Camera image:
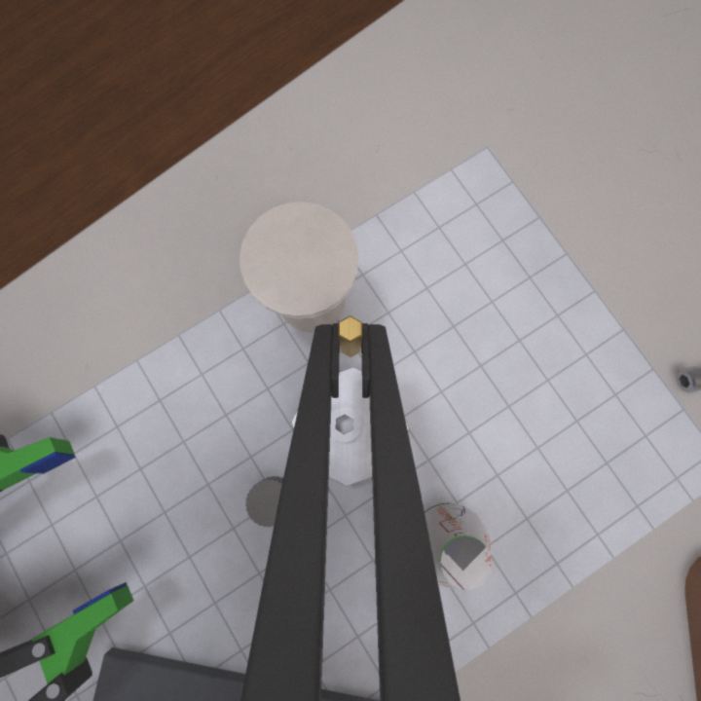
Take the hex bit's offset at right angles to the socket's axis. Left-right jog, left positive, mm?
2.9 mm

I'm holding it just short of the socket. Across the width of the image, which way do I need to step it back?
To the left.

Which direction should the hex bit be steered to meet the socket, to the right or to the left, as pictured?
It should be steered to the left.

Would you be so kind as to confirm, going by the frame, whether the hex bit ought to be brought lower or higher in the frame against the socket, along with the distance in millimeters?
Lower, 30.6 mm
